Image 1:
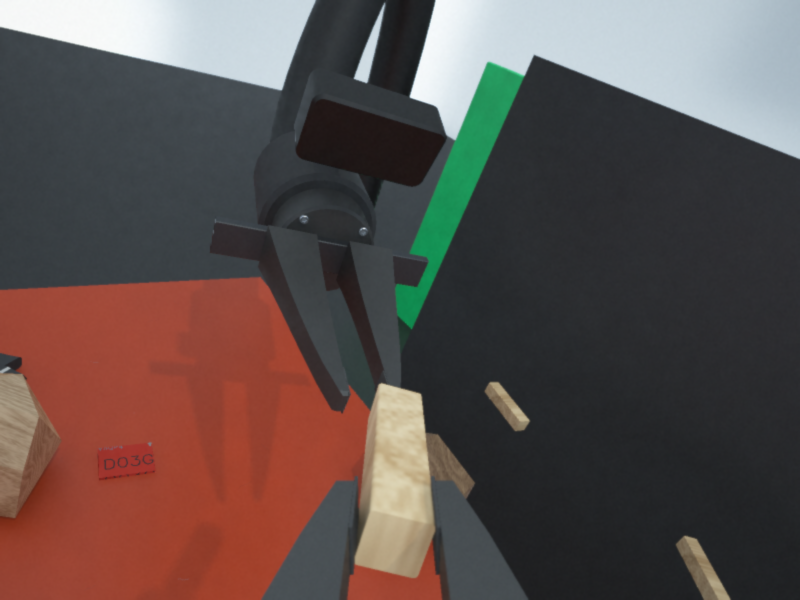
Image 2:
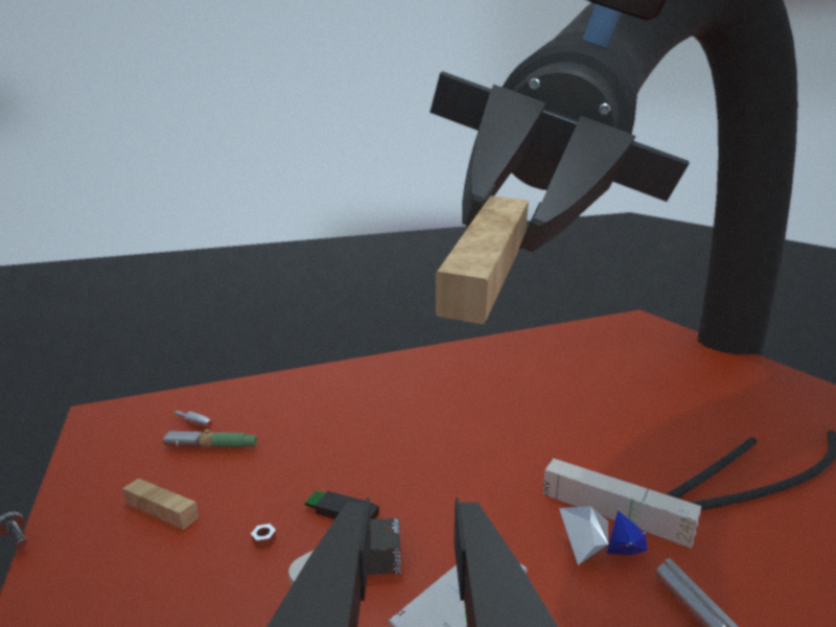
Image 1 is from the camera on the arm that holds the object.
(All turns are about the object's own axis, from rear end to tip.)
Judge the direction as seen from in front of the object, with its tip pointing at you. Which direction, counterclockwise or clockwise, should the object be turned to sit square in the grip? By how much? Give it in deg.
Clockwise, 16.2°

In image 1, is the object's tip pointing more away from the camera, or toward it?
Away
